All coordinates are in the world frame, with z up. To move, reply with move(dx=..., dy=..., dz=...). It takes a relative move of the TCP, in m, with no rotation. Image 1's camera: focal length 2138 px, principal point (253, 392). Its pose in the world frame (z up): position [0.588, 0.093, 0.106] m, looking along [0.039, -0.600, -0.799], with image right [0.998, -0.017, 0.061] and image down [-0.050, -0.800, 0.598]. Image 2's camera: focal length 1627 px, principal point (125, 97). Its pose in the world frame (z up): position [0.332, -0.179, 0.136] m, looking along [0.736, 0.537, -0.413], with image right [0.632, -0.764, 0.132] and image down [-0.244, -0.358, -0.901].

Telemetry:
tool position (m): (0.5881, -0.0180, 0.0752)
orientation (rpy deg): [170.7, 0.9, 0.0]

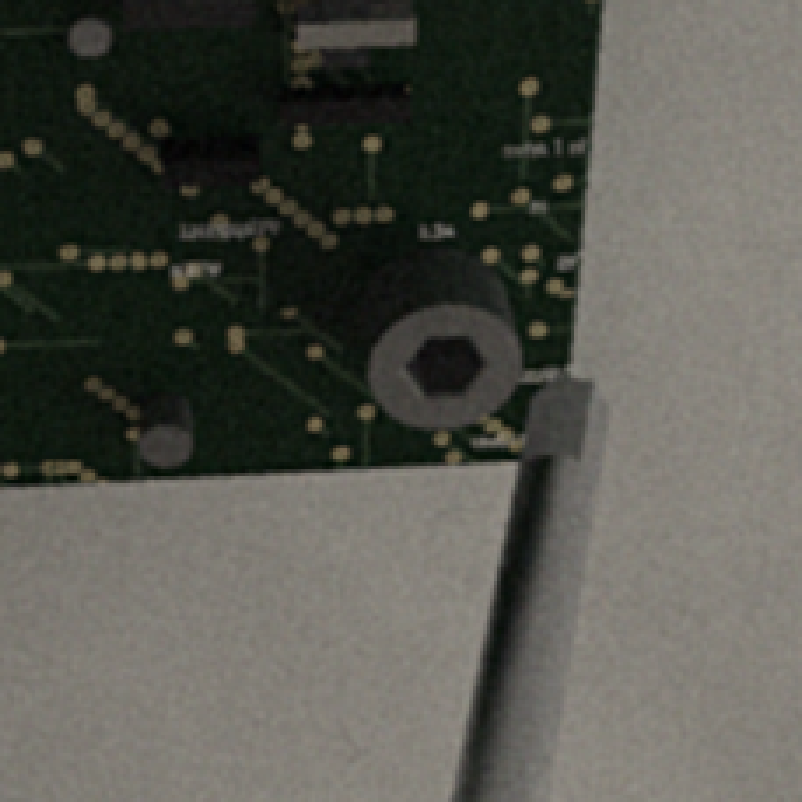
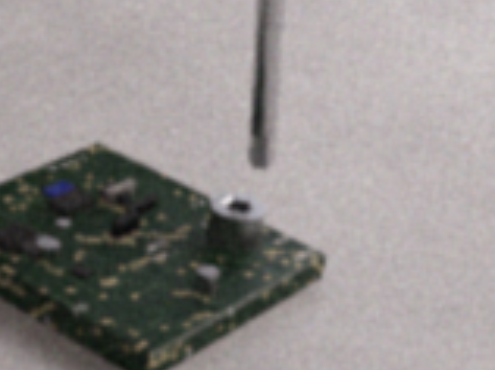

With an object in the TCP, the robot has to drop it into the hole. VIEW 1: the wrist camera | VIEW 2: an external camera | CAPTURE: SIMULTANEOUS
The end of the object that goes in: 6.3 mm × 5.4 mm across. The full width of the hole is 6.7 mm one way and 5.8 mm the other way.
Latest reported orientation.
[170.7, 0.9, 0.0]
